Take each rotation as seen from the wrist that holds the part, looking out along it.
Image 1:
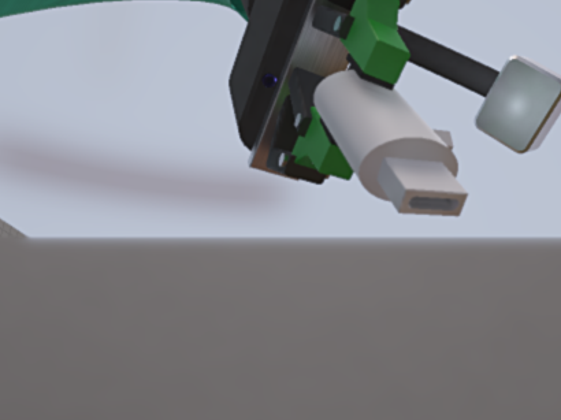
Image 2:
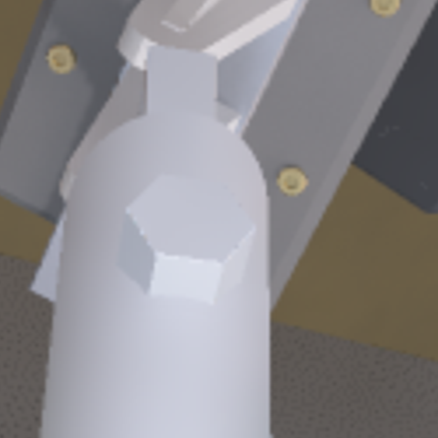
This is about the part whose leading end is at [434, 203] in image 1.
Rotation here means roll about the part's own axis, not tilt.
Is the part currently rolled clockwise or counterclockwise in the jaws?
Clockwise
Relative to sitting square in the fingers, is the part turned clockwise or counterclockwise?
Clockwise
